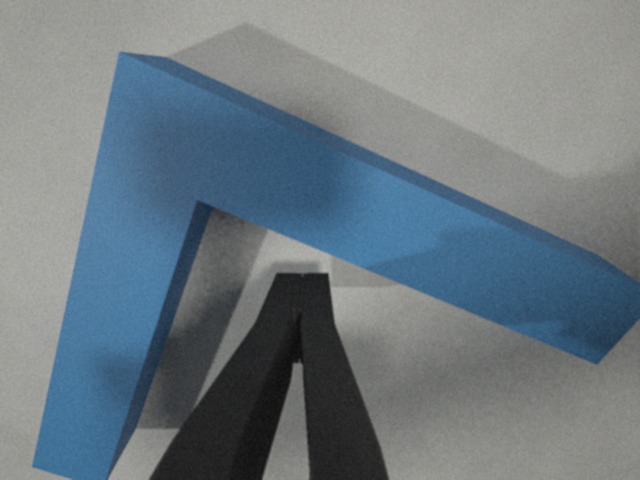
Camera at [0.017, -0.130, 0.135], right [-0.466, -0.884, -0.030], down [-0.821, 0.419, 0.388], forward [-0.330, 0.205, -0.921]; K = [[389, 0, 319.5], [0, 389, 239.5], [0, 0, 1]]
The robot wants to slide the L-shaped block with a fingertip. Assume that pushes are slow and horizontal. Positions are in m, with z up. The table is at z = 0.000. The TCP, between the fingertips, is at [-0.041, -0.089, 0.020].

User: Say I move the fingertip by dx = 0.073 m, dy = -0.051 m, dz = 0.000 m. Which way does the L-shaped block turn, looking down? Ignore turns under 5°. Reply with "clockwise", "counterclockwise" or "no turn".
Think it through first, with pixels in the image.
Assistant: The push goes from [303, 298] to [342, 1].
In the image, it goes mostly up.
The center of mass is at [257, 270]. Projected to the push's height, it's at [254, 277].
The push's line passes right of the center of mass.
Pushing up, right of the center of mass, turns it counterclockwise.
Answer: counterclockwise
